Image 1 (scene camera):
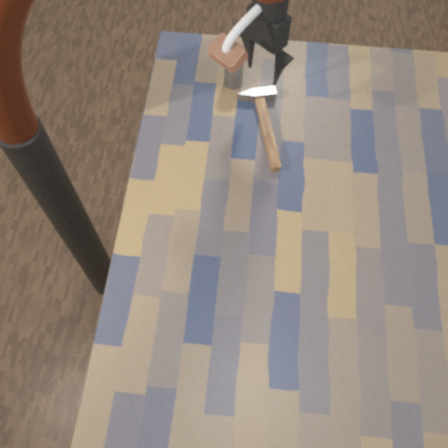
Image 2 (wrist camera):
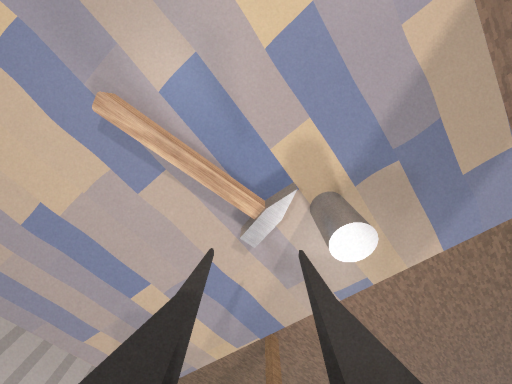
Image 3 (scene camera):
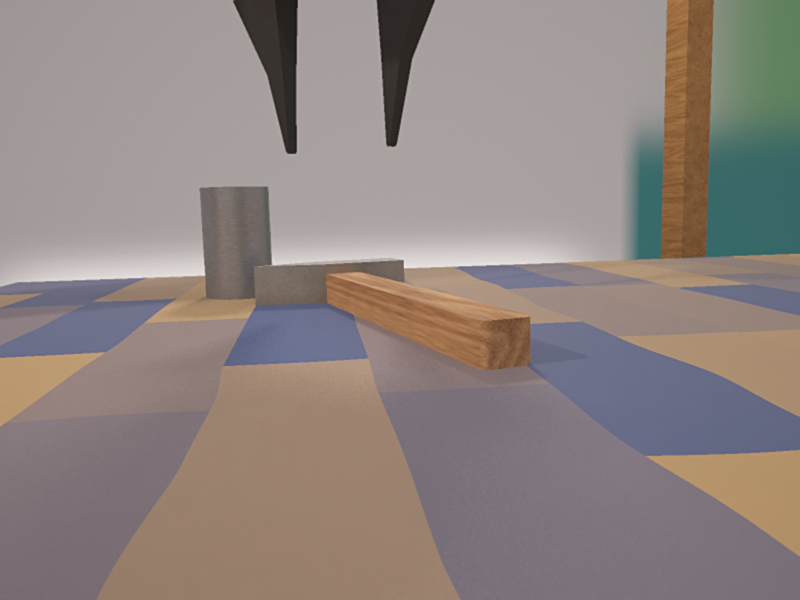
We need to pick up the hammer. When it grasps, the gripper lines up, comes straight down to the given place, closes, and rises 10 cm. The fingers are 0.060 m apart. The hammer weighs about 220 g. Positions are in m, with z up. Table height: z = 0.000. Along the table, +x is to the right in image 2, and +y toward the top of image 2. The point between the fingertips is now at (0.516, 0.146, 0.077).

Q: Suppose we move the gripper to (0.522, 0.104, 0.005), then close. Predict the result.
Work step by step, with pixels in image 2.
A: Open fingertips: (235, 238) and (288, 239)
Their height above the table: 0.005 m
Way in: clear.
The fingers overlap it by 0.015 m from their tips.
They meet a corner or a slope.
That's too steep for friction to hold.
Answer: It slips out as the fingers close.
